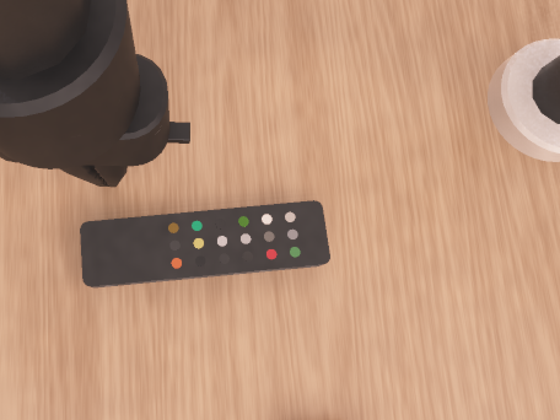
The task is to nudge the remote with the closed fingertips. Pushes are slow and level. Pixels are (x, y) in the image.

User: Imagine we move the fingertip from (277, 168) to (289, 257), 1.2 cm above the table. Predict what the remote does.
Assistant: It slides, and turns clockwise by about 25° (seen from above).

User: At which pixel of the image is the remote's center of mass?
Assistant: (203, 244)

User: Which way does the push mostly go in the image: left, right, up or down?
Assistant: down
